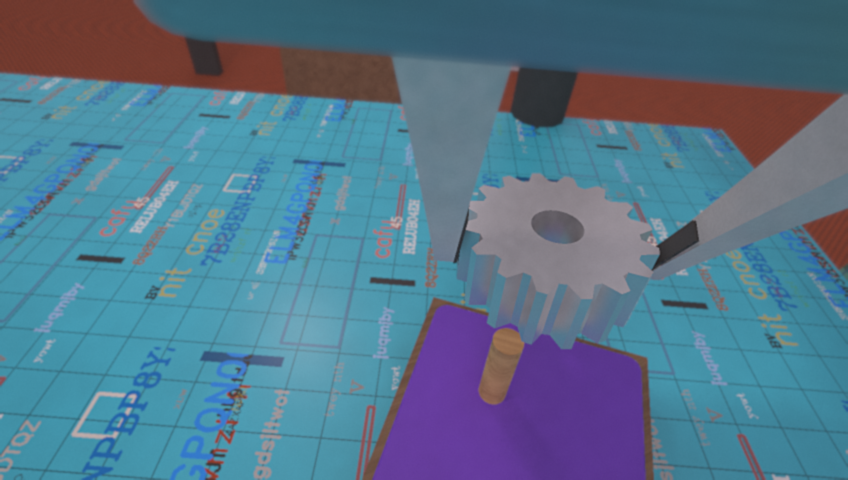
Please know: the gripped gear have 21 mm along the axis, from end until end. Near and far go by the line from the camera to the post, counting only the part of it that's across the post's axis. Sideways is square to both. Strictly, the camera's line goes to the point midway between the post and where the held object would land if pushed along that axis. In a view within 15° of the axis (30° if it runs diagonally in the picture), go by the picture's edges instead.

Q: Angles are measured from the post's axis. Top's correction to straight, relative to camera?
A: 2° toward the camera.

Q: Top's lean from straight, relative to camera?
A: 2° away from the camera.

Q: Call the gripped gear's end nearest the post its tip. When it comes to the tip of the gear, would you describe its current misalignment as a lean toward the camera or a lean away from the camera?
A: Toward

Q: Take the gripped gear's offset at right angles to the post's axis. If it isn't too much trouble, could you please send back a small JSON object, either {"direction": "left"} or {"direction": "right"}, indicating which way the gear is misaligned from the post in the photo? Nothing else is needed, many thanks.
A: {"direction": "right"}

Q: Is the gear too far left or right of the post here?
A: right

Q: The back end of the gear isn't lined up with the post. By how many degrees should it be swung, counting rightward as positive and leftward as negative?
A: +2°
